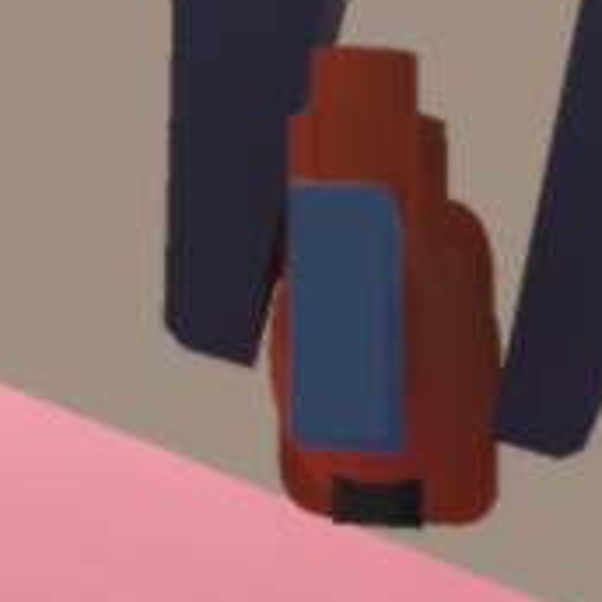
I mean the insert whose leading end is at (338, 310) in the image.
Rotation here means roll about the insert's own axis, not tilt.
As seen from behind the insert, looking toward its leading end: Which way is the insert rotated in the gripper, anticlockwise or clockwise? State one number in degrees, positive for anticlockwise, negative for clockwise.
-13

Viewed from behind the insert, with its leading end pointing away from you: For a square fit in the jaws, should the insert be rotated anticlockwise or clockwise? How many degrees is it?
13 degrees anticlockwise

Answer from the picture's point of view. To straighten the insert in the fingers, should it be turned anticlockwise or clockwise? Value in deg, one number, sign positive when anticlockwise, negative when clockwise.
-13

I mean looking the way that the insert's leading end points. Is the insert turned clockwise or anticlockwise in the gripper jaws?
clockwise
